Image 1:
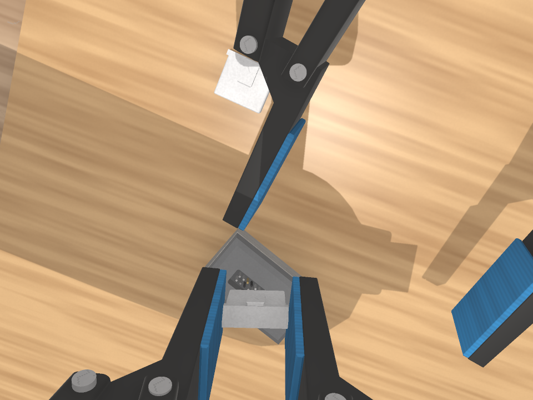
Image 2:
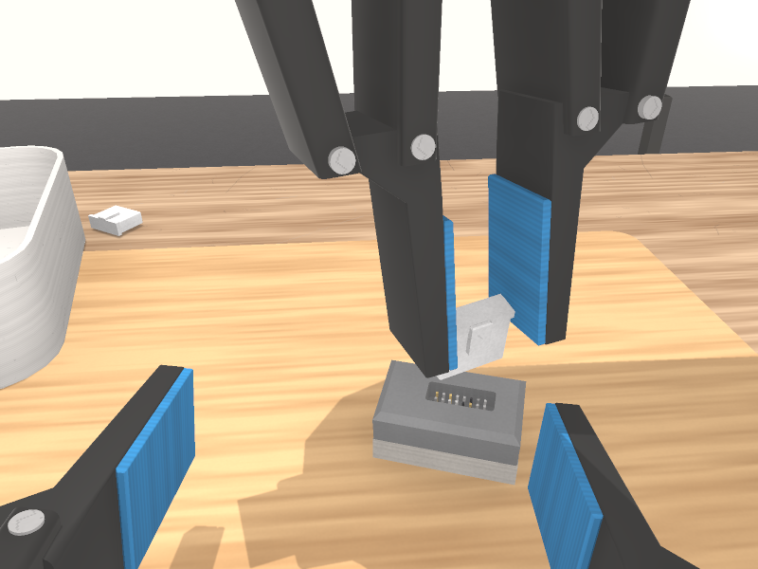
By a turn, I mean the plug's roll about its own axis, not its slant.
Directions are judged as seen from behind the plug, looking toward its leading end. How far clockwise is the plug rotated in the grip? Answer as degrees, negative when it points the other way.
-4

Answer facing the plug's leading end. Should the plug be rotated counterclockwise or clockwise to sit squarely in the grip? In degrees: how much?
4 deg counterclockwise

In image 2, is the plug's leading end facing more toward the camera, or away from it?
away
